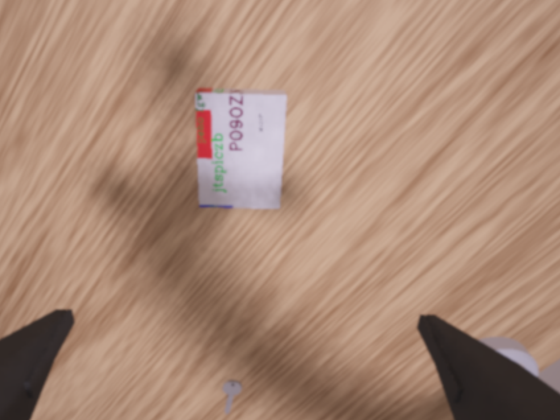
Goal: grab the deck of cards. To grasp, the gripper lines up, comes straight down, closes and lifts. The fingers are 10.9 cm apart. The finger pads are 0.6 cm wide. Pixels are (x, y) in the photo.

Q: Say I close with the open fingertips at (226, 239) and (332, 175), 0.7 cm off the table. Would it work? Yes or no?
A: No
